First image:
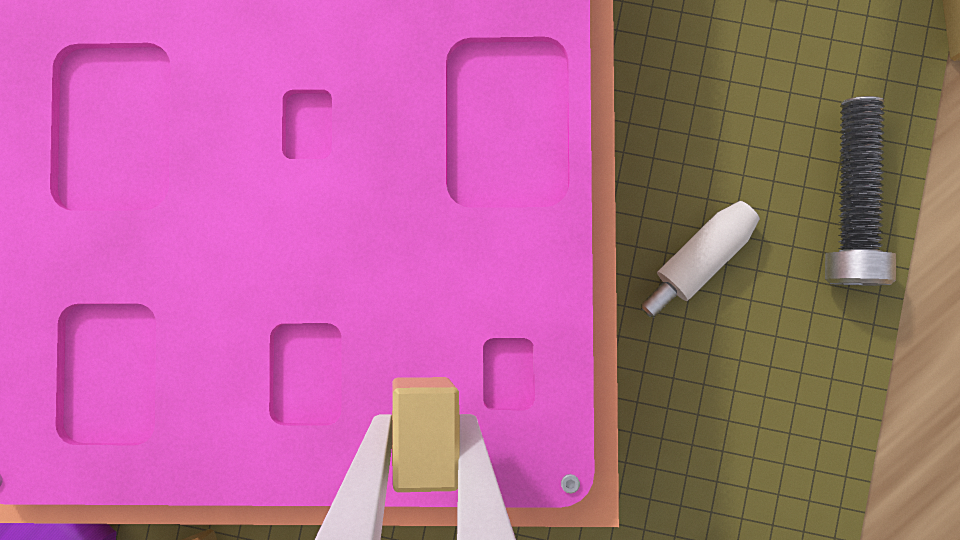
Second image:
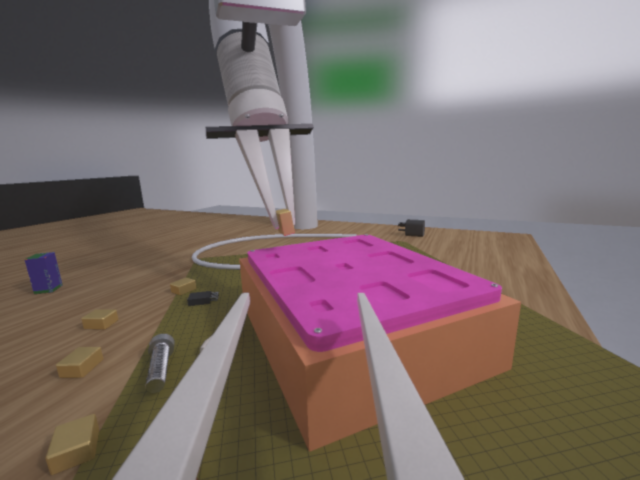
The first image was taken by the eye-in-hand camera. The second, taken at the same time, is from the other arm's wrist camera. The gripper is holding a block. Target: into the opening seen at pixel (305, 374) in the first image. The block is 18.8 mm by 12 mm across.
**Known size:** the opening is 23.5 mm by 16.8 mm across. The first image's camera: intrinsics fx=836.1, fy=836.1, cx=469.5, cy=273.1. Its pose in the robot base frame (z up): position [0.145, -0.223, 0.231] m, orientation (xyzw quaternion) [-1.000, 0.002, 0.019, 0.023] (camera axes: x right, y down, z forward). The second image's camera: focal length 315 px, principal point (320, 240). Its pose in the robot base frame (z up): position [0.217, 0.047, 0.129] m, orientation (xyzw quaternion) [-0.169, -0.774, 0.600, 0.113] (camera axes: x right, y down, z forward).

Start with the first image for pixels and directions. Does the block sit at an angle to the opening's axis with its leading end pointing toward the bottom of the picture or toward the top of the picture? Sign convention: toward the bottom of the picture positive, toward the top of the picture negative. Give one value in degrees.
-0.6
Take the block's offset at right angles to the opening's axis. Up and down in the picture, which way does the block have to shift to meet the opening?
Up
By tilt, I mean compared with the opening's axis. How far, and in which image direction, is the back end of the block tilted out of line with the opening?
7.8° to the right
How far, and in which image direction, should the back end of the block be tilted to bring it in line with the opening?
7.8° to the left
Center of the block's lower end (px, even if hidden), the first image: (421, 422)
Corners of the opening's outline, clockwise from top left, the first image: (269, 323), (341, 323), (341, 425), (269, 425)
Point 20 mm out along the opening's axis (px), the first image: (282, 381)
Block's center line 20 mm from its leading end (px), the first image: (425, 437)
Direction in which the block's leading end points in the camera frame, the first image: [-0.10, 0.04, 0.99]
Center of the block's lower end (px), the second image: (286, 233)
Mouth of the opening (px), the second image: (317, 249)
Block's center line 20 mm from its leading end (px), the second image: (282, 213)
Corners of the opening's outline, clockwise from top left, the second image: (305, 247), (320, 245), (329, 251), (314, 253)
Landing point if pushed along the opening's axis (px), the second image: (287, 251)
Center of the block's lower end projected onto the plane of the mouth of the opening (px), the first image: (429, 411)
